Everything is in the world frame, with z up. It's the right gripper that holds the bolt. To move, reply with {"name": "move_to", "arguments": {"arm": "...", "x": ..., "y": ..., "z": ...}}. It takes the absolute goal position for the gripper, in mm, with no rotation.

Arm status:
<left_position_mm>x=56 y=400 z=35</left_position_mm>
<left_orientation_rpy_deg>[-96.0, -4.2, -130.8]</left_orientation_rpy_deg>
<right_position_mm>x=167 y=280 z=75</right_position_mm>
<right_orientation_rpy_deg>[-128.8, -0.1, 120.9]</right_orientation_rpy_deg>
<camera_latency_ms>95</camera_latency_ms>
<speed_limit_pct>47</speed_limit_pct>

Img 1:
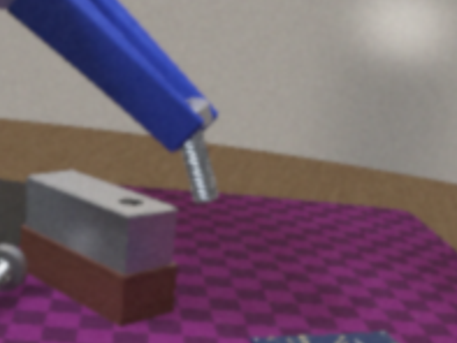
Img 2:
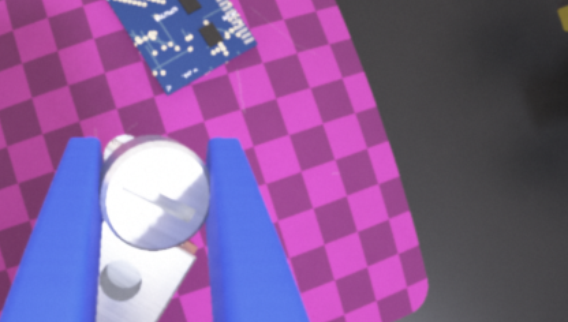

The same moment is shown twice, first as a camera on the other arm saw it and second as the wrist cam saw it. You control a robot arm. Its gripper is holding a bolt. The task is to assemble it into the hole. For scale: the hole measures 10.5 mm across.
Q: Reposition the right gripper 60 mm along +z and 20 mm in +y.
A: {"name": "move_to", "arguments": {"arm": "right", "x": 167, "y": 300, "z": 135}}
